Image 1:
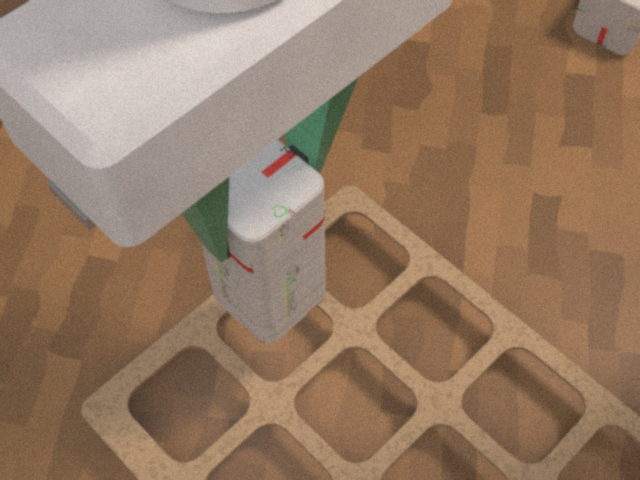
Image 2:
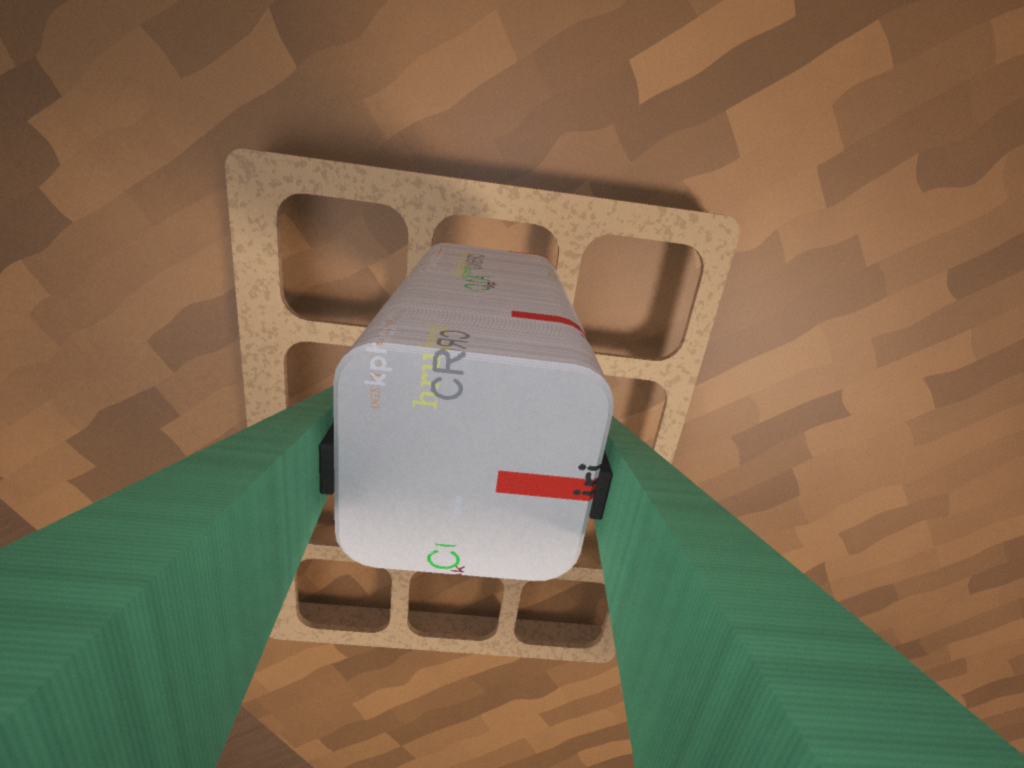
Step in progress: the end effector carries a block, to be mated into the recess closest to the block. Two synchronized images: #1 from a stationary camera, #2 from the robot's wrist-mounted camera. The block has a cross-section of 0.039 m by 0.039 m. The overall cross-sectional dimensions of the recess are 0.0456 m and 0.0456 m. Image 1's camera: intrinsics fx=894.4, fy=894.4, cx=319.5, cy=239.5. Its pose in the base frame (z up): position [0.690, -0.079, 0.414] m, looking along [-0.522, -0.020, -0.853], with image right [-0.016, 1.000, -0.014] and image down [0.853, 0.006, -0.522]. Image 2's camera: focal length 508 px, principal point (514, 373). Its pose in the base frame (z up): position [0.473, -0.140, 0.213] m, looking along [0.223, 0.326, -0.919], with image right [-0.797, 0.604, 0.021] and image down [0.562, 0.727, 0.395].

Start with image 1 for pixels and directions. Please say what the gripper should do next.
It's lined up and straight, so push it straight in.
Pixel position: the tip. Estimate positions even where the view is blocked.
(269, 293)
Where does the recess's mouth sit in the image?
(275, 326)
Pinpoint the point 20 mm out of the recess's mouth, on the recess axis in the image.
(272, 307)
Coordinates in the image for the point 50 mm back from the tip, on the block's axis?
(261, 233)
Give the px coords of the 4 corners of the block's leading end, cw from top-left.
(210, 293), (272, 242), (329, 293), (267, 347)
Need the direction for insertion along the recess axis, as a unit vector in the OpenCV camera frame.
[0.01, 0.52, 0.85]
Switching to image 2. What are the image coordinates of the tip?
(485, 313)
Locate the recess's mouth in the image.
(491, 283)
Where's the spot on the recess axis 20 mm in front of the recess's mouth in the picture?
(490, 297)
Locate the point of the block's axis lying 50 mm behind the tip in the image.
(477, 381)
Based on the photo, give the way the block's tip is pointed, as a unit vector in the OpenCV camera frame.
[-0.02, -0.39, 0.92]
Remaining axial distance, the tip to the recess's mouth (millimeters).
36.8 mm
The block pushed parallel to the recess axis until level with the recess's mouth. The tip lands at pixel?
(488, 285)
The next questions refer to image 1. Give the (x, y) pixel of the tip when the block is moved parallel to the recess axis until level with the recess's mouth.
(274, 329)
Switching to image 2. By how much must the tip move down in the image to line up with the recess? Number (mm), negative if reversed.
-0.6
